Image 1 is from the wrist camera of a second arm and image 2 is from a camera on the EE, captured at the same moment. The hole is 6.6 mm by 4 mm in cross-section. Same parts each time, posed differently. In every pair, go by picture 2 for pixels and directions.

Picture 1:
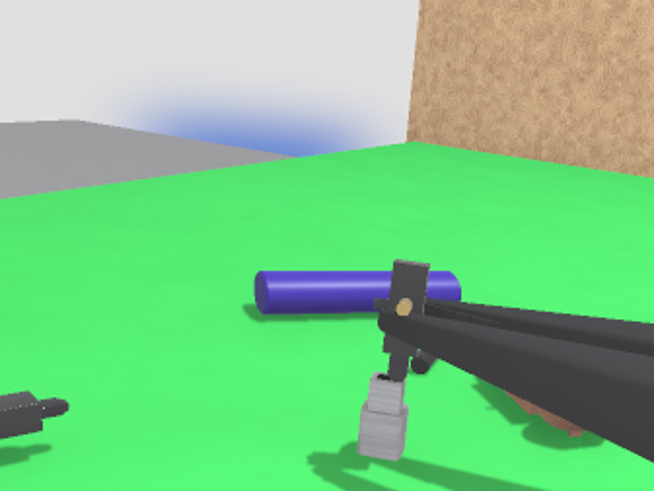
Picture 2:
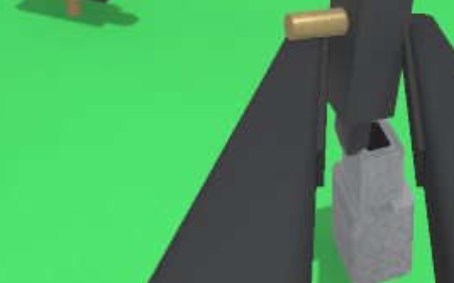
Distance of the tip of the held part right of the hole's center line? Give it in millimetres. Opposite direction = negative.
-4.3
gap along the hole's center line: 1.8 mm

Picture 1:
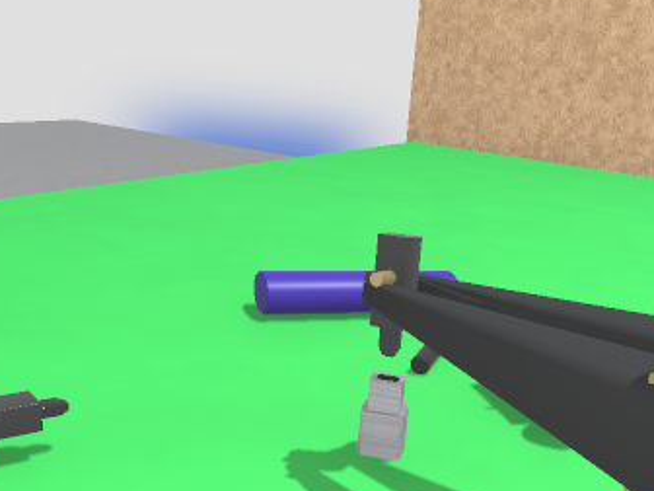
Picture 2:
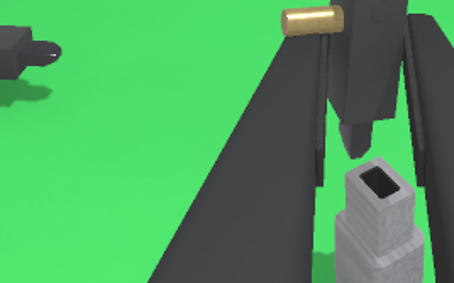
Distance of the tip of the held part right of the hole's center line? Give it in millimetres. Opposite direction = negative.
-4.8
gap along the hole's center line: 10.0 mm

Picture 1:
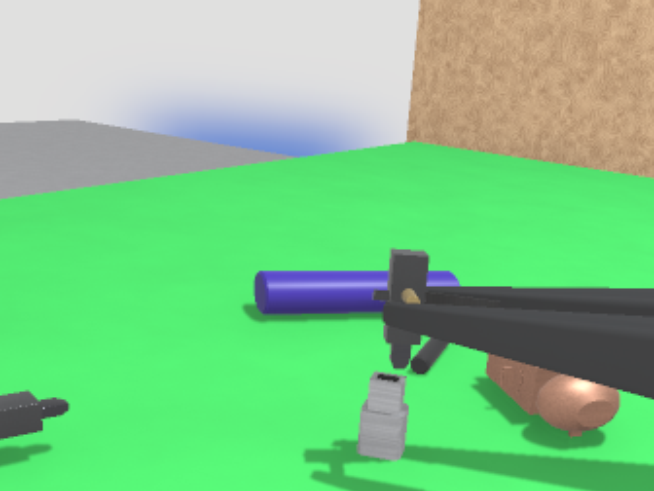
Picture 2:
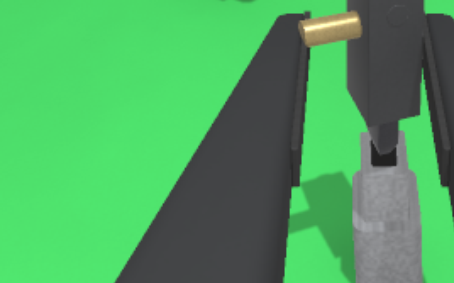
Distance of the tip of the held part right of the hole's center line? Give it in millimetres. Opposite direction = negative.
-0.3
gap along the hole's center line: 4.1 mm

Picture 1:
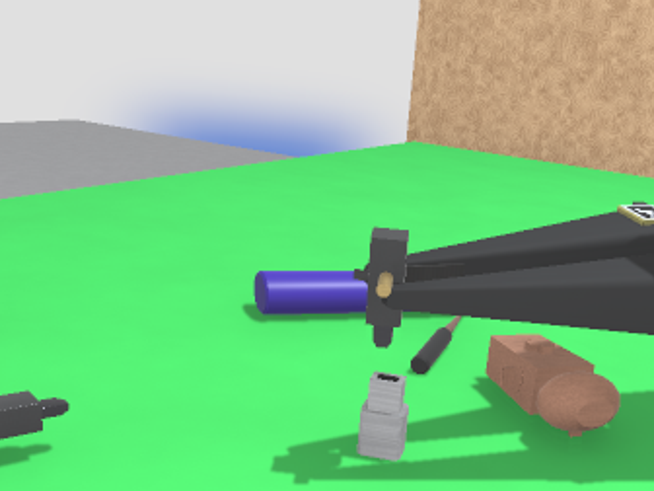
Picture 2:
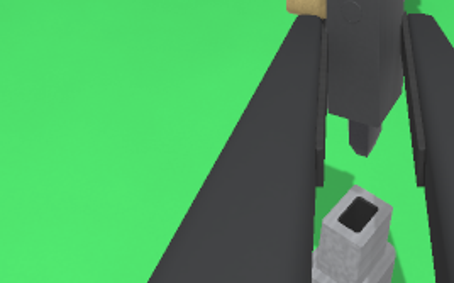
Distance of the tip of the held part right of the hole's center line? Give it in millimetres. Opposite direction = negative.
-0.5
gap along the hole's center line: 11.2 mm
